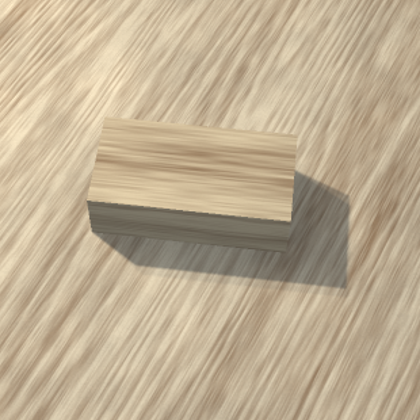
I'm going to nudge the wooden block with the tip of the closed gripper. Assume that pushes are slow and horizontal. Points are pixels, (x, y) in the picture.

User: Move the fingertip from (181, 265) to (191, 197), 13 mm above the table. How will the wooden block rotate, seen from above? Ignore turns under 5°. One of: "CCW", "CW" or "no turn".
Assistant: no turn
